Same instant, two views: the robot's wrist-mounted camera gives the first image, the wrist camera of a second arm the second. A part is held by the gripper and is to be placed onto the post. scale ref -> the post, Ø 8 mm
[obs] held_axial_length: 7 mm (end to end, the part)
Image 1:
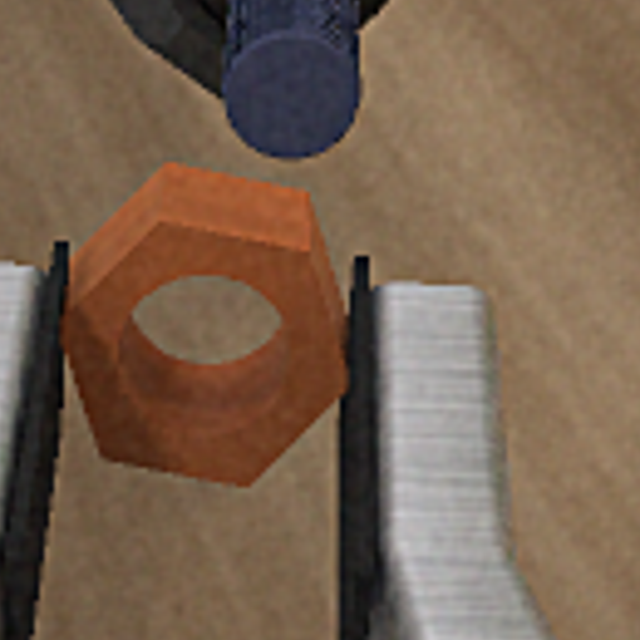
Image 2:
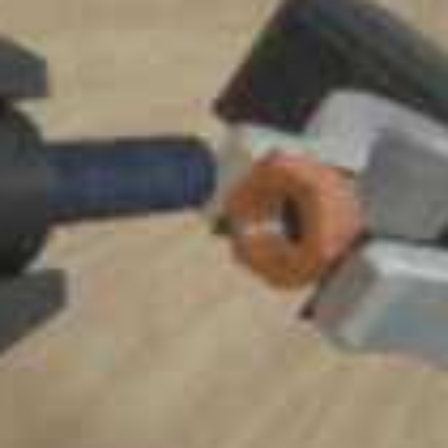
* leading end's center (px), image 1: [209, 288]
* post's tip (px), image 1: [291, 97]
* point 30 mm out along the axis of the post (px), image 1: [288, 382]
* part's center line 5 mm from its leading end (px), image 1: [205, 337]
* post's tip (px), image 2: [191, 172]
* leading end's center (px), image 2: [272, 224]
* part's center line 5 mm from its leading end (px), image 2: [301, 220]
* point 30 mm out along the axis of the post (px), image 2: [364, 157]
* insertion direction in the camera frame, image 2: [-0.71, 0.08, -0.70]
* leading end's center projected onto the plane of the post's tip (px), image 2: [194, 235]
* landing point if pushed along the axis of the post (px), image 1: [217, 178]
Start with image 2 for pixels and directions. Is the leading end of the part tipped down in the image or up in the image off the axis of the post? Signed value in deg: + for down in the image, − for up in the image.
1
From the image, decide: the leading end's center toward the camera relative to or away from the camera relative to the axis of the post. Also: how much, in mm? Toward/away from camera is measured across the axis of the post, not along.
0 mm
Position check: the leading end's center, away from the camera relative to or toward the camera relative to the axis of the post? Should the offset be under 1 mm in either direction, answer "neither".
neither
